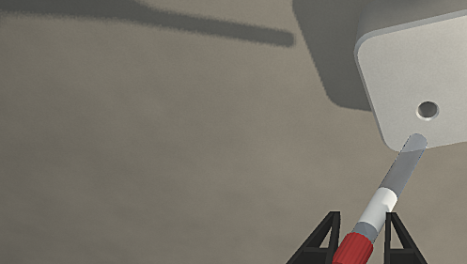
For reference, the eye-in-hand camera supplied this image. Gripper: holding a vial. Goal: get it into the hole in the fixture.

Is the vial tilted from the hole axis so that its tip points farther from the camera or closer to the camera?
farther

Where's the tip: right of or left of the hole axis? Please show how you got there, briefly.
Tip at (418, 140), hole at (427, 111)
Gap along the axis ≈ 30.0 mm
Pushed straight in, it lands at (416, 100)
Its miss has a component of 10.2 px left
Scale that way ≈ 2.13 px/mm
Offset = 10.2 / 2.13 = 4.8 mm
Answer: left

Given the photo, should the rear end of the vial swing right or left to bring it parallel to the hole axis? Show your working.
Tip at (418, 140)
50 mm back along its center line: (371, 222)
If it were straight, that would be at (421, 231)
The difference has a component of 49.7 px left
At about 2.88 px/mm, that's 49.7 / 2.88 = 17.3 mm
Its rear end leans asin(17.3 / 50) = 20° that way, so its tip points right
Answer: right

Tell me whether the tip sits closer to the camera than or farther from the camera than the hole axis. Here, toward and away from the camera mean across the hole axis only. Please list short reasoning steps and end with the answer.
Tip at (418, 140), hole at (427, 111)
Gap along the axis ≈ 30.0 mm
Pushed straight in, it lands at (416, 100)
Its miss has a component of 10.8 px closer to the camera
Scale that way ≈ 1.78 px/mm
Offset = 10.8 / 1.78 = 6.1 mm
Answer: closer

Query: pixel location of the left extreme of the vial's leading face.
(409, 139)

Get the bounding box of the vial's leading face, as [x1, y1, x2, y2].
[409, 133, 426, 148]

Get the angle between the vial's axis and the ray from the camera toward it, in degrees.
40 deg

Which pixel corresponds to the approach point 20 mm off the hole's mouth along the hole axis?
(429, 137)

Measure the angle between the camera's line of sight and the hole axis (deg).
35 deg

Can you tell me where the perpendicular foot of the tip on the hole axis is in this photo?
(430, 151)
